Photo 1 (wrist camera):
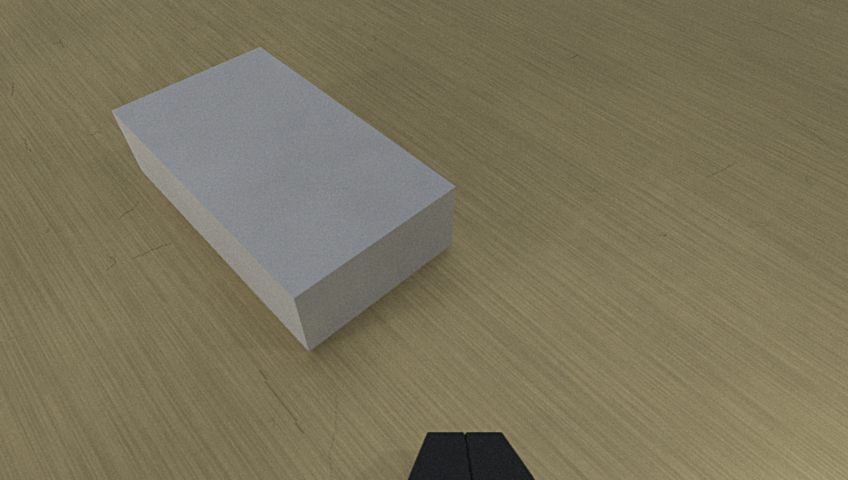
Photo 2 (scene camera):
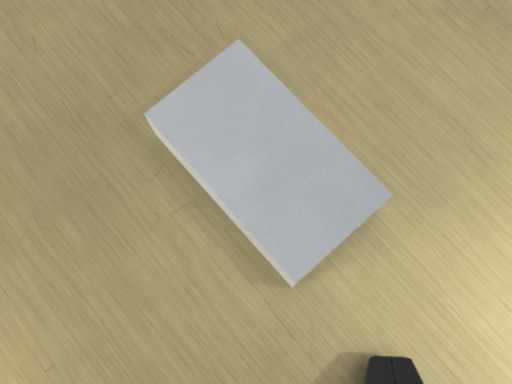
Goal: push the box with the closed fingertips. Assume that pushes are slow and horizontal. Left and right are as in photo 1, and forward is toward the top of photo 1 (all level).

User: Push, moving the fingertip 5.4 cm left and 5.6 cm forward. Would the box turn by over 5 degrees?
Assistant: Yes
